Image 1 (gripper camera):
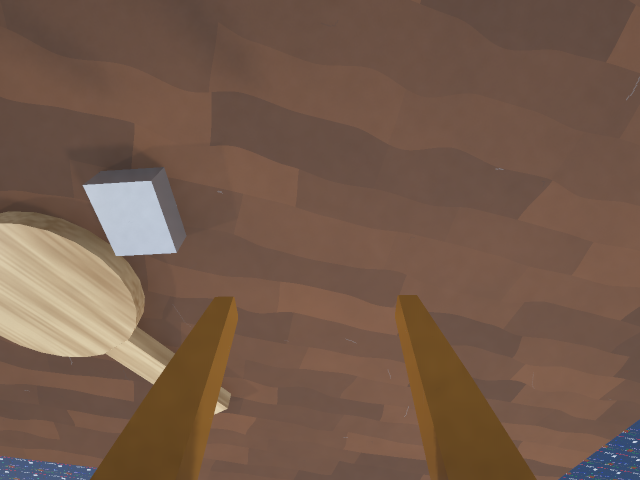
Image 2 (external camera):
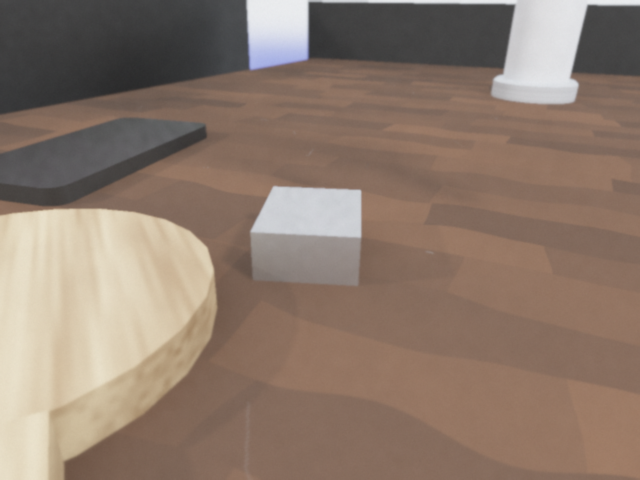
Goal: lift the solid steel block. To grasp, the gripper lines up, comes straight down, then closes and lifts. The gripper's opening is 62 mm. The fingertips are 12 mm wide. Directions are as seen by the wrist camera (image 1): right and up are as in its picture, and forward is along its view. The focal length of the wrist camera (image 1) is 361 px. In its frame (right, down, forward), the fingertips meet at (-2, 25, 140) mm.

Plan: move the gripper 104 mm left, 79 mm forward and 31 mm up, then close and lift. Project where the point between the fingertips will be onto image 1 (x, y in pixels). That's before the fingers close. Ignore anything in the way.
(146, 230)

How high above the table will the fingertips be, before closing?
8 mm

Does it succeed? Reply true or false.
true

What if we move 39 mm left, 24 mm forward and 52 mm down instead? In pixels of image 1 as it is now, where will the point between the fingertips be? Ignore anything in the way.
(230, 411)

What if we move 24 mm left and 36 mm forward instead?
(268, 292)

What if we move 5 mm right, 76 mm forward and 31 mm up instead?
(325, 231)

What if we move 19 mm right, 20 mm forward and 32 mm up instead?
(359, 224)
